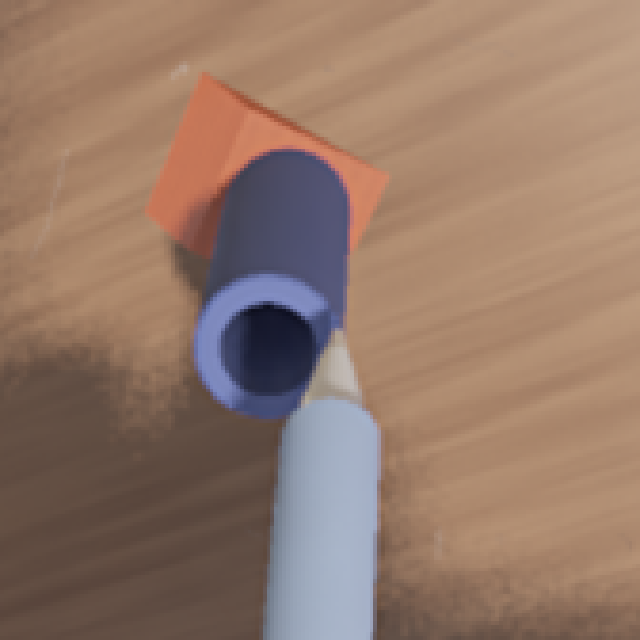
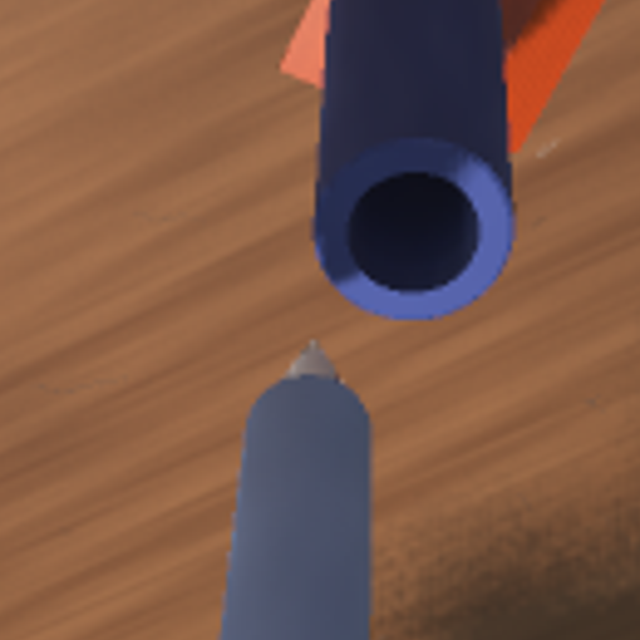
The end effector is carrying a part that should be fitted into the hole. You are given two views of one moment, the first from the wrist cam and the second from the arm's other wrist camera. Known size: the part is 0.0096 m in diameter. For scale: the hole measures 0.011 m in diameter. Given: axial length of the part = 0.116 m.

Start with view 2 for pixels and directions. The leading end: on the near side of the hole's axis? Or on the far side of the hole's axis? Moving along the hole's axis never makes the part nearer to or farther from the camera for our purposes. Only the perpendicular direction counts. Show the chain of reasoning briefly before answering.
View 2: leading end at (314, 345), hole at (413, 233)
View 1: leading end at (337, 332), hole at (268, 349)
Let g be the gap along the axis, d the offset away from view 2's camera, and s the offset to the right in view 2
s ≈ -7.9 mm
In view 2 it looks 8.8 mm out along the axis: 0.45 g + 0.89 d + 0.03 s = 8.8
In view 1 it looks -2.7 mm out along the axis: 0.39 g - 0.91 d + 0.12 s = -2.7
Solving: g = 8.8 mm, d = 5.7 mm
Answer: Far side
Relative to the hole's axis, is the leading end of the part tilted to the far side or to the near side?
Far side
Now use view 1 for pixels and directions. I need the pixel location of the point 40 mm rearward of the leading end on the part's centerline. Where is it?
(321, 571)
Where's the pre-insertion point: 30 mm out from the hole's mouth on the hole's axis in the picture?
(250, 471)
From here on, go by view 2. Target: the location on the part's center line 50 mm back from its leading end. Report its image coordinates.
(297, 608)
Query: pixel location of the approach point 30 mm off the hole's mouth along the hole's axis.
(412, 420)
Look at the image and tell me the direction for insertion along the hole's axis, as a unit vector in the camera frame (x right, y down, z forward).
[0.08, -0.63, 0.77]
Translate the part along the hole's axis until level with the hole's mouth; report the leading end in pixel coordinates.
(317, 293)
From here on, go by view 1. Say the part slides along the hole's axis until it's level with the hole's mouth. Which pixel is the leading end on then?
(340, 300)
